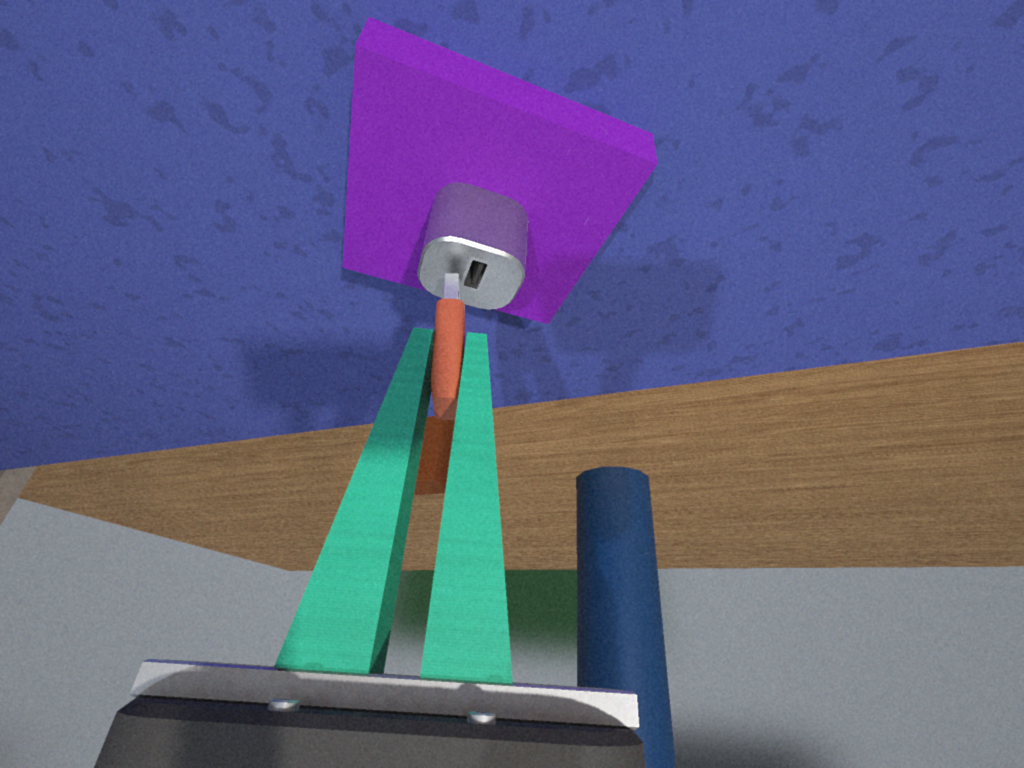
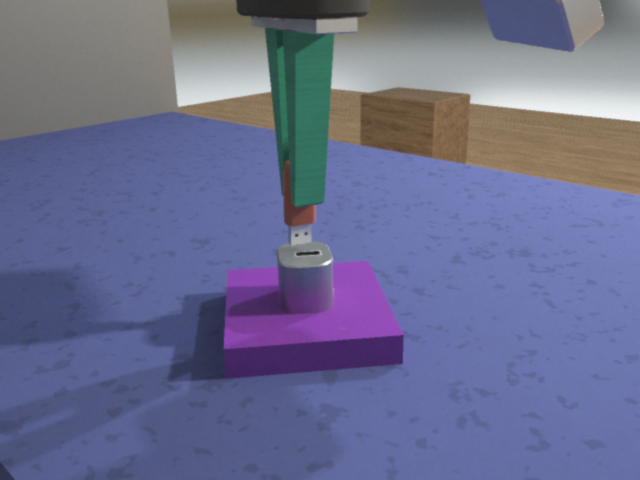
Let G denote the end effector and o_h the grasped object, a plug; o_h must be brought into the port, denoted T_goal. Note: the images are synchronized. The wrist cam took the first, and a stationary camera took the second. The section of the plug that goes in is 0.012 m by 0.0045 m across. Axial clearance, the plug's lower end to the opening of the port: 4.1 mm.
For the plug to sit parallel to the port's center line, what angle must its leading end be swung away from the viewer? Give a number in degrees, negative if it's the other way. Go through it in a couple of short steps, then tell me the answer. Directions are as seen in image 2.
If it were straight, the plug would be seen about 68° from end-on
It's seen about 64° from end-on
Its rear end leans 68 - 64 = 4° toward the viewer, so its leading end points away from the viewer
Final answer: -4
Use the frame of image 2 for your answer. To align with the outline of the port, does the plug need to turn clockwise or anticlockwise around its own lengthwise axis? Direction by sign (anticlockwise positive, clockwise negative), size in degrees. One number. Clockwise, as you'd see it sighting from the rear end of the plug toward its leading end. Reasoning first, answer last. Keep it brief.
Across its leading end, its midline runs from [289, 244] to [310, 240]
Matched to the port, that would run from [288, 242] to [311, 241]
So it's rolled about 15° anticlockwise
Final answer: -15
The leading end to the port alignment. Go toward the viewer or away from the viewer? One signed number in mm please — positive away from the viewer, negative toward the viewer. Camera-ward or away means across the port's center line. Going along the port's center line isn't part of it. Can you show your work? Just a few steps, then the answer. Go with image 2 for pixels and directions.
Image 2: leading end at [299, 242], port at [307, 253]
Image 1: leading end at [452, 286], port at [475, 274]
Let g be the gap along the axis, d the offset away from image 2's camera, and s the offset to the right in image 2
s ≈ -4.1 mm
In image 2 it looks 6.1 mm out along the axis: 0.92 g + 0.39 d = 6.1
In image 1 it looks -6.7 mm across the axis (right is positive): -0.97 d + 0.25 s = -6.7
Solving: g = 4.2 mm, d = 5.9 mm
Final answer: -5.9
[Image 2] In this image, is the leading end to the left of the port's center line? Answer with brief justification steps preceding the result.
Leading end at [299, 242], port at [307, 253]
Gap along the axis ≈ 4.1 mm
Pushed straight in, it lands at [300, 249]
Its miss has a component of 7.6 px to the left
Scale that way ≈ 1.87 px/mm
Offset = 7.6 / 1.87 = 4.1 mm
Final answer: Yes
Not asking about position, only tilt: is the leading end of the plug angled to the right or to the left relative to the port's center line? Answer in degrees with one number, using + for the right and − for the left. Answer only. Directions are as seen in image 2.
-2
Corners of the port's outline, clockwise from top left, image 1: [472, 259], [488, 264], [477, 289], [462, 285]
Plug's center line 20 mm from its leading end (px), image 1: [450, 335]
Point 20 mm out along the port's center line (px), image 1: [468, 322]
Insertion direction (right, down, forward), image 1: [0.06, -0.85, 0.52]
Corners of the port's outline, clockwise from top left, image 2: [295, 252], [319, 250], [320, 254], [296, 256]
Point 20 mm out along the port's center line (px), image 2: [306, 217]
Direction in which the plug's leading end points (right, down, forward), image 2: [0.00, 0.90, 0.44]
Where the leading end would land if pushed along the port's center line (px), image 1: [454, 276]
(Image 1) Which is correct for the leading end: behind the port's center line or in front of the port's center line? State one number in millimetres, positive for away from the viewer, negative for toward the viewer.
2.6
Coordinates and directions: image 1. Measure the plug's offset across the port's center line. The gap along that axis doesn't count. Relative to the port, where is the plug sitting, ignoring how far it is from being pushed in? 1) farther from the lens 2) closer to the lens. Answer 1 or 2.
1
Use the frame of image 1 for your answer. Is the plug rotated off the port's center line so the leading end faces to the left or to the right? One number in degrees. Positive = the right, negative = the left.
-5
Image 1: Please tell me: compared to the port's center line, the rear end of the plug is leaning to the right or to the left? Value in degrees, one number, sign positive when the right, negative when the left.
5
